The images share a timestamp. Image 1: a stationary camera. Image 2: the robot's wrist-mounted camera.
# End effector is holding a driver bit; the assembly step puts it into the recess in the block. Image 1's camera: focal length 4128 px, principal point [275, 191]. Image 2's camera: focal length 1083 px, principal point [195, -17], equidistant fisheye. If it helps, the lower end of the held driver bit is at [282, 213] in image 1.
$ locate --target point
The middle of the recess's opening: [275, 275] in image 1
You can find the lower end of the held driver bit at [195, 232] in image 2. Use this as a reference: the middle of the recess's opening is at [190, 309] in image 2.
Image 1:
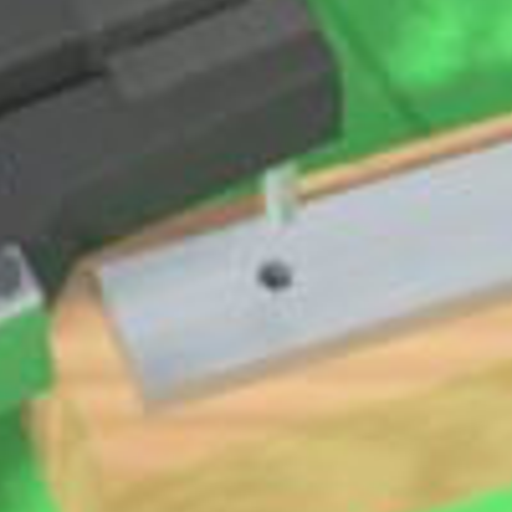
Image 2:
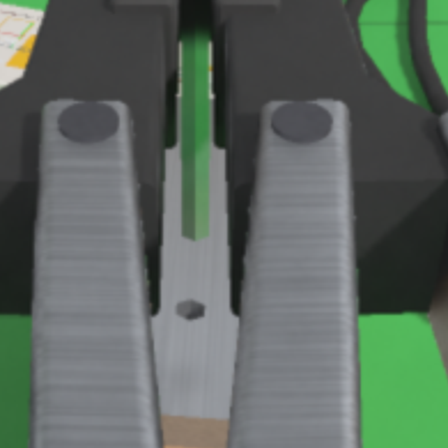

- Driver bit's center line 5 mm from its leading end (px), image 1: [281, 190]
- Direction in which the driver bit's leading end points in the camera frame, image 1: [0.03, 0.55, 0.84]
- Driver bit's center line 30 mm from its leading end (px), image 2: [195, 37]
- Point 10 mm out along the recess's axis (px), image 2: [194, 254]
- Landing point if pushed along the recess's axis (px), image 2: [189, 309]
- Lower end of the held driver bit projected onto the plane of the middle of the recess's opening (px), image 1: [275, 275]

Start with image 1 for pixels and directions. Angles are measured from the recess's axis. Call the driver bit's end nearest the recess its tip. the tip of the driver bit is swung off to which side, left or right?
right

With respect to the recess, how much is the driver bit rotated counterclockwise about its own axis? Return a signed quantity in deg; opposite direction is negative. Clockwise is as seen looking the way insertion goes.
+3

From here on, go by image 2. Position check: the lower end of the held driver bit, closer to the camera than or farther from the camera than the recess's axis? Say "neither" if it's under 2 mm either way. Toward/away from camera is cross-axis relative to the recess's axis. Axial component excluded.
neither
